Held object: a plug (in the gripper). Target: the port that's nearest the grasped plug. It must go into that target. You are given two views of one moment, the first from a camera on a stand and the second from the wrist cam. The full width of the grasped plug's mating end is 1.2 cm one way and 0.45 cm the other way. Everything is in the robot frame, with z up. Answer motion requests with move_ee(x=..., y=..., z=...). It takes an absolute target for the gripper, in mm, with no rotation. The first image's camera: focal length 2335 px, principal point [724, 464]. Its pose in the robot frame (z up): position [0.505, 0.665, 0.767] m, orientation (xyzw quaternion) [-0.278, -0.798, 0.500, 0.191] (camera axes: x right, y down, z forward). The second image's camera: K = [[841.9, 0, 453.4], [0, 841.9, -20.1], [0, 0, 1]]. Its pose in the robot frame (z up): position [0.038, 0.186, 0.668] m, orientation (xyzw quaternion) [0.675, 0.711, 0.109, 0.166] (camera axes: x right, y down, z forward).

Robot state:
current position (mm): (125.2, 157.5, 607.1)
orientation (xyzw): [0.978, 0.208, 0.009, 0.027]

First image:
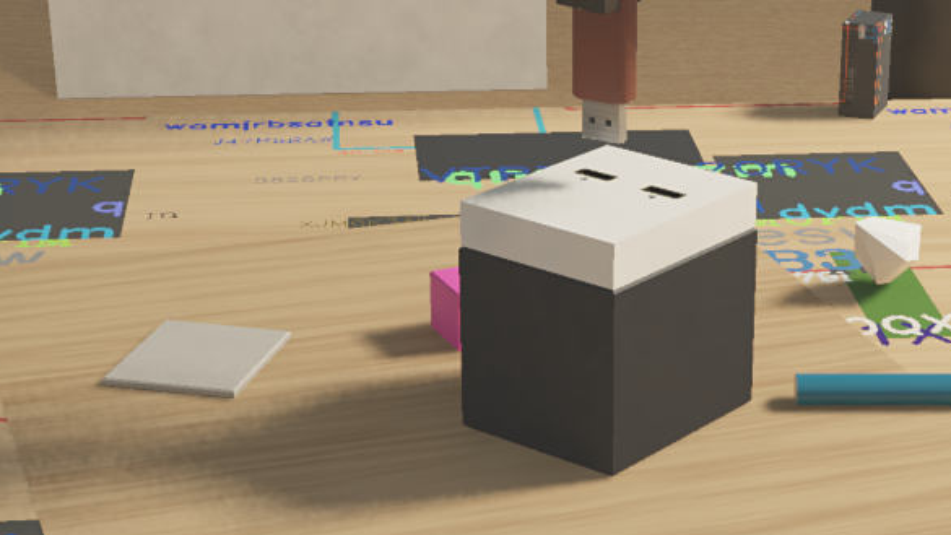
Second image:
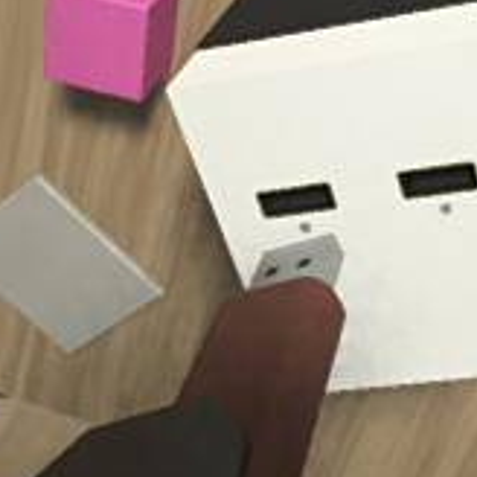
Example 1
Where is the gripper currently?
(125.2, 157.5, 607.1)
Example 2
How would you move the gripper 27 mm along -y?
move_ee(x=125.2, y=130.5, z=607.1)
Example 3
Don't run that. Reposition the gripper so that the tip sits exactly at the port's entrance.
move_ee(x=124.9, y=153.2, z=595.4)
